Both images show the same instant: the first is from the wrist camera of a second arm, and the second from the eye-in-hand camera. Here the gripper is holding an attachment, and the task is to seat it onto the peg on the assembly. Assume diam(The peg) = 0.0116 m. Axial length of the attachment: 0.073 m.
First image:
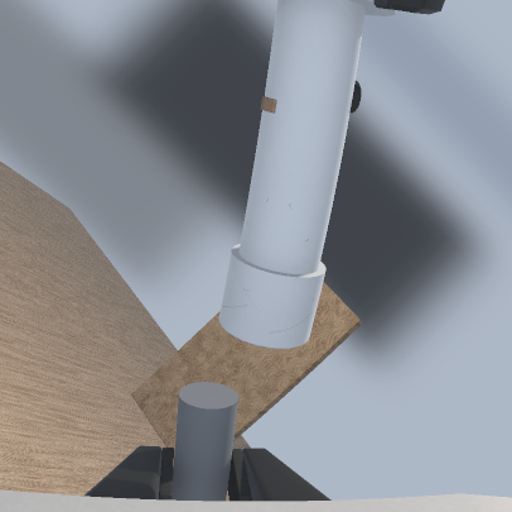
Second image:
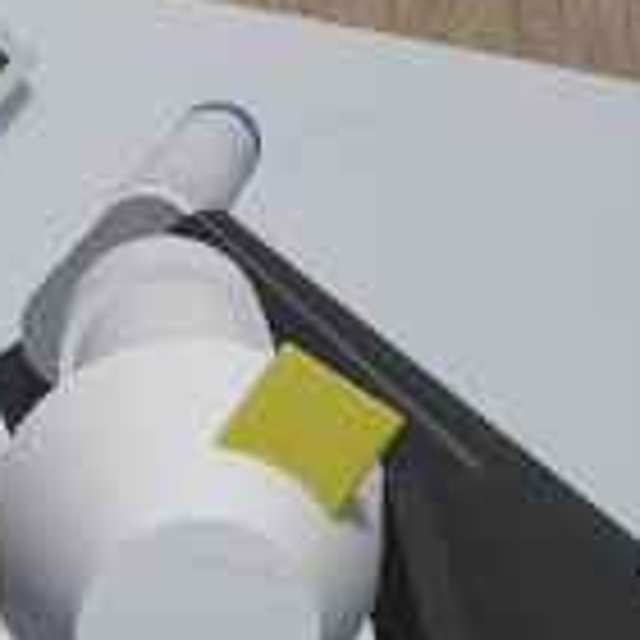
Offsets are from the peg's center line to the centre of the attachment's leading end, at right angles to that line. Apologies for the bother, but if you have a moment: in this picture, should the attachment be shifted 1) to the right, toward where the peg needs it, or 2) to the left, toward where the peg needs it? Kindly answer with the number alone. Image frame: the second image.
2
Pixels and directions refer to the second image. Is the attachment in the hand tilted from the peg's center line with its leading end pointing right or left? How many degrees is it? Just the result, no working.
Left, 8°
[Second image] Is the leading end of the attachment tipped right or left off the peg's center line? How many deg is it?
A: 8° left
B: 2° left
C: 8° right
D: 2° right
A
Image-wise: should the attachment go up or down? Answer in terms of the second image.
Down
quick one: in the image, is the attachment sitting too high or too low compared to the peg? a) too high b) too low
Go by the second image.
a
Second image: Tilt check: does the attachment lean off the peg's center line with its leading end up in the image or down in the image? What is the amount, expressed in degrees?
Up, 1°
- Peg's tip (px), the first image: [208, 394]
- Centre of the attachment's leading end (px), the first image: [264, 327]
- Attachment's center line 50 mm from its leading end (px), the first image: [316, 41]
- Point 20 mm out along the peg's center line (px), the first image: [216, 295]
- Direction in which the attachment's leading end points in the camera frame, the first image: [-0.10, 0.91, 0.39]
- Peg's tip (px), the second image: [83, 331]
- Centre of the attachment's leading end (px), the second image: [163, 334]
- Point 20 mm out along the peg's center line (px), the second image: [48, 378]
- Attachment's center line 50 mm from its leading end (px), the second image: [183, 504]
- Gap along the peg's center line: 15.4 mm
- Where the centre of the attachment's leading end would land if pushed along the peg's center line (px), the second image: [181, 300]
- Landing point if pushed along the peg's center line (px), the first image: [255, 404]
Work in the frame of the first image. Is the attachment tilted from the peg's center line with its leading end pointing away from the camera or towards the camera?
Away
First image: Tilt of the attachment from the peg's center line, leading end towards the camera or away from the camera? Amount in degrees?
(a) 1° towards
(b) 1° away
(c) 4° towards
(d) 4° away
d
